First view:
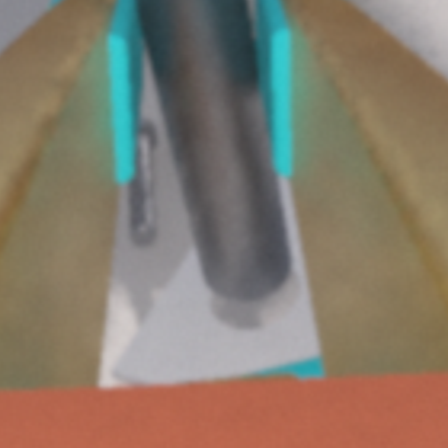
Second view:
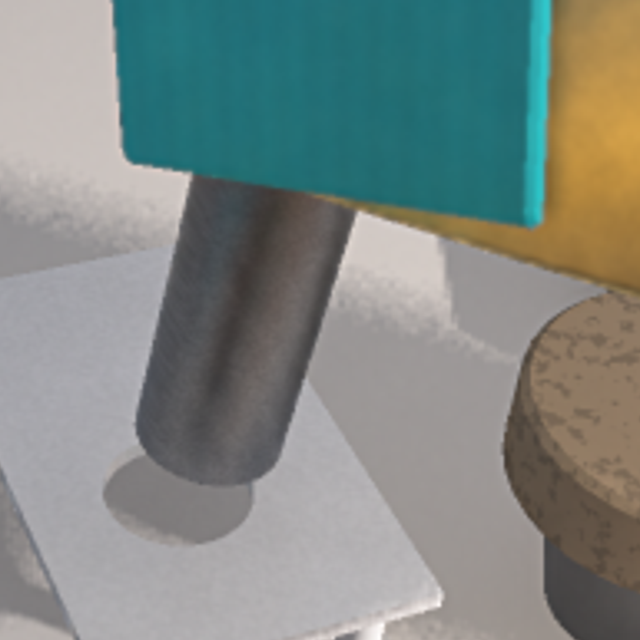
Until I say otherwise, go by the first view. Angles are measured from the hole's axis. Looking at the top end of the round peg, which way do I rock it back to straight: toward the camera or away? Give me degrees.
Away from the camera, 6.3°

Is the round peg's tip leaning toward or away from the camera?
It's leaning away from the camera.

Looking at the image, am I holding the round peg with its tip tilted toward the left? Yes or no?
Yes

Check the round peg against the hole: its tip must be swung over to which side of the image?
Right

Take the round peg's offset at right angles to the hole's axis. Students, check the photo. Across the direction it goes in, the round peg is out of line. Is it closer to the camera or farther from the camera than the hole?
Closer

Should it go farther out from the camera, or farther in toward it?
Farther out from the camera, 2.6 mm.
